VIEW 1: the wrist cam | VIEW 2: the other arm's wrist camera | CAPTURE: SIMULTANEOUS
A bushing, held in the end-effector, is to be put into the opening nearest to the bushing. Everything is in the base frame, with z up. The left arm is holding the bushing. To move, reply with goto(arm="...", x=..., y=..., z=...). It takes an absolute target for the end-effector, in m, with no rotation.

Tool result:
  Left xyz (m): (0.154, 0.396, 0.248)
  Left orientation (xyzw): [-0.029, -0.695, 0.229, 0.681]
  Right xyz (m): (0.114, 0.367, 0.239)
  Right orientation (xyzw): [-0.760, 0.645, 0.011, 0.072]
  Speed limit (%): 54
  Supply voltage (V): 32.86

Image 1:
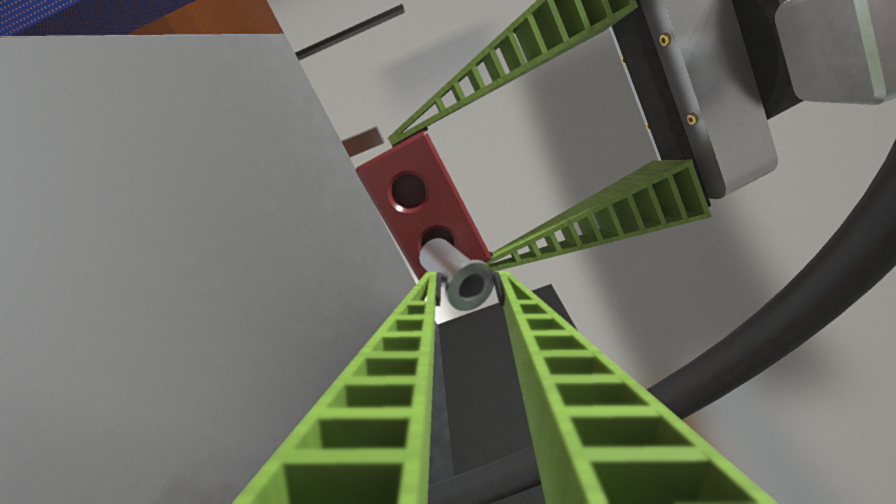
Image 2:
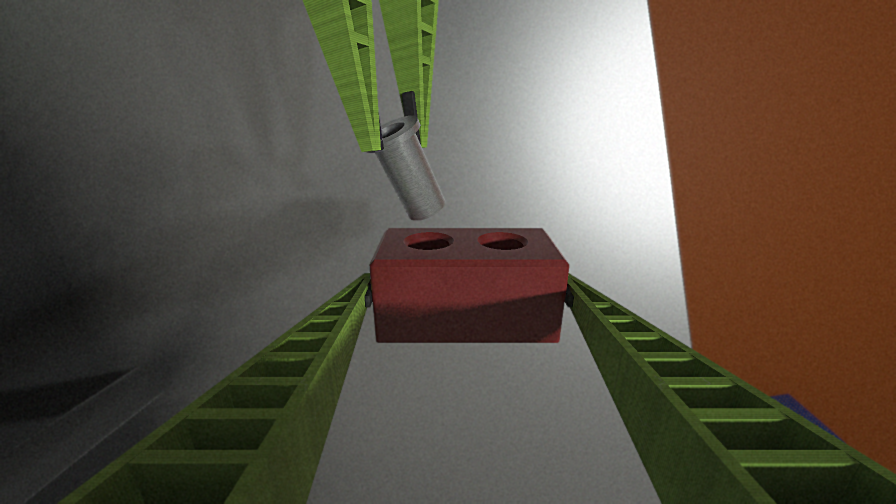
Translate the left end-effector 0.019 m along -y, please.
goto(arm="left", x=0.154, y=0.377, z=0.248)
